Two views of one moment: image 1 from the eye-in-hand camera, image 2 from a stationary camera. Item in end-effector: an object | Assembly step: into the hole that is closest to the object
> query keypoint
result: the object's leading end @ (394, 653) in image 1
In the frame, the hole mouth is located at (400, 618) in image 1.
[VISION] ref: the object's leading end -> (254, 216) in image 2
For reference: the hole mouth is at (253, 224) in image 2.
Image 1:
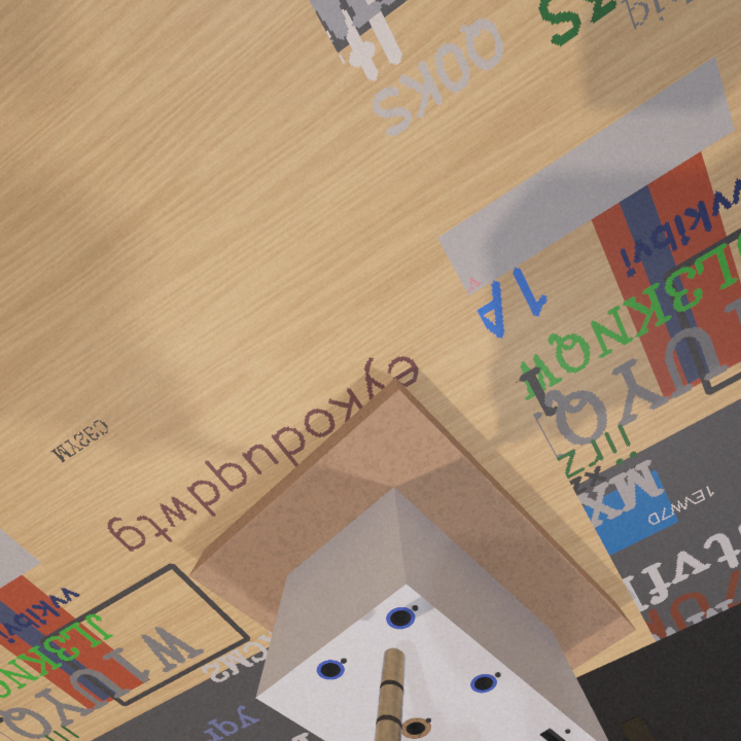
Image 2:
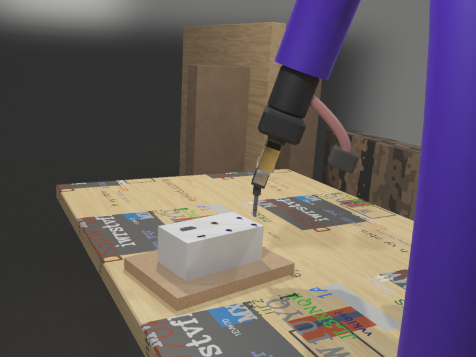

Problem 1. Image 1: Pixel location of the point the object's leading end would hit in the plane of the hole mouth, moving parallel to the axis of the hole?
(392, 618)
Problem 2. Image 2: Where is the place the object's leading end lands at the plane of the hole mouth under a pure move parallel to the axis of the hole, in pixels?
(253, 224)
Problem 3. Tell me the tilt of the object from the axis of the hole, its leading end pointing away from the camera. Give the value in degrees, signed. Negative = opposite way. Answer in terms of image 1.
2.5
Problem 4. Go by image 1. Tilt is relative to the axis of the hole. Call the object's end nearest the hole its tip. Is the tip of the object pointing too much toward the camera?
No
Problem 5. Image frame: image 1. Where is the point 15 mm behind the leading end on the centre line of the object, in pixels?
(389, 716)
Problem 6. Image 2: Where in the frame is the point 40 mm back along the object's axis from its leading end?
(257, 187)
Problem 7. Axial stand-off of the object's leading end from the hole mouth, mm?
10 mm
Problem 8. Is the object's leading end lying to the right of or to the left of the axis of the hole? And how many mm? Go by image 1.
left, 3 mm
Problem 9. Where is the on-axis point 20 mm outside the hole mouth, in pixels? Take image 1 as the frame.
(408, 692)
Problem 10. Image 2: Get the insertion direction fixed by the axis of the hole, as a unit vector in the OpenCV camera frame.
[-0.05, 0.97, 0.25]
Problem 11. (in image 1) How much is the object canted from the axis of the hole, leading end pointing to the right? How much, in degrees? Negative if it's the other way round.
9.1
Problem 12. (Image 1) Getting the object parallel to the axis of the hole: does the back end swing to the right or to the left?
right
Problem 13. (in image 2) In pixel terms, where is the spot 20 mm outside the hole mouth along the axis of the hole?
(254, 210)
